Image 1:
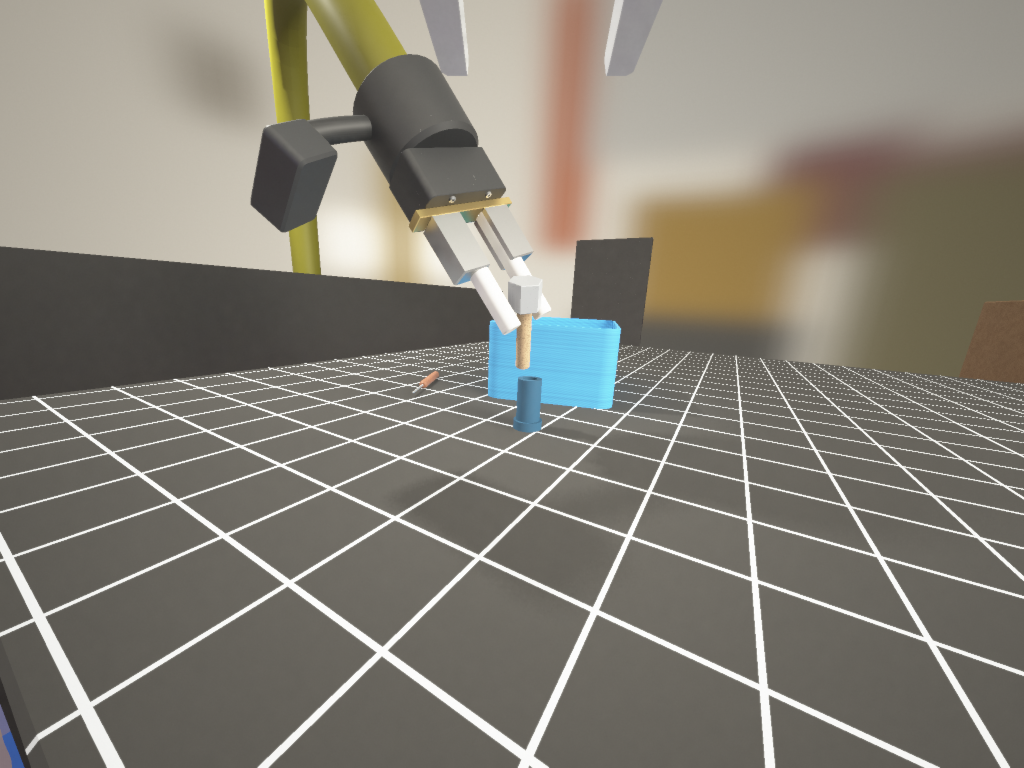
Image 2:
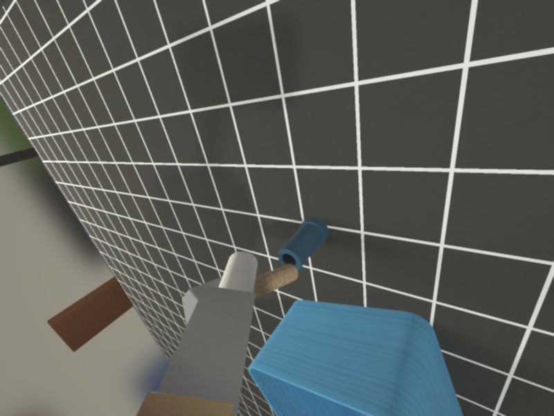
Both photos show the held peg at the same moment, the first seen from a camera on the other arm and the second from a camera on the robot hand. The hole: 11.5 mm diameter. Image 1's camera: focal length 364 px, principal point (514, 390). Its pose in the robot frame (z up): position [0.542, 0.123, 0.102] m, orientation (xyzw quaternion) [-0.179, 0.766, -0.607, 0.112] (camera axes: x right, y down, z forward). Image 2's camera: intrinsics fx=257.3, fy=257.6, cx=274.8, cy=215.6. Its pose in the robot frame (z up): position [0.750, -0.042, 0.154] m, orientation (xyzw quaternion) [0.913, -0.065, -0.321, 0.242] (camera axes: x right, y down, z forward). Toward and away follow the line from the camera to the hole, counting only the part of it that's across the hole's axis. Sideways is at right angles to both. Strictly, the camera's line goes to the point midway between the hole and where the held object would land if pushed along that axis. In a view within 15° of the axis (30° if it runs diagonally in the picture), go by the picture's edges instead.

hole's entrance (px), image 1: (530, 378)
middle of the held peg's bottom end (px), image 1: (522, 365)
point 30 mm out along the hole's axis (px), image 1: (532, 341)
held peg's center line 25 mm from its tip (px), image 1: (523, 338)
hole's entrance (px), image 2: (289, 260)
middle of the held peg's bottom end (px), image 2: (291, 272)
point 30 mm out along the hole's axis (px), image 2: (264, 289)
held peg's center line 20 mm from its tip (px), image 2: (269, 281)
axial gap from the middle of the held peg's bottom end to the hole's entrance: 9.3 mm
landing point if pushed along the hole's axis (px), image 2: (298, 263)
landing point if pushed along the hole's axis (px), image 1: (522, 377)
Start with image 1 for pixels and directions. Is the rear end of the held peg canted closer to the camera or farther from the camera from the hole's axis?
closer
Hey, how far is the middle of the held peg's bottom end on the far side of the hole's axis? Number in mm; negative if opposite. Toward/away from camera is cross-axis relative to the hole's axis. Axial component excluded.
4.2
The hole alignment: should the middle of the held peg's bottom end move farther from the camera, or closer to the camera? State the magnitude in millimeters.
4.2 mm closer
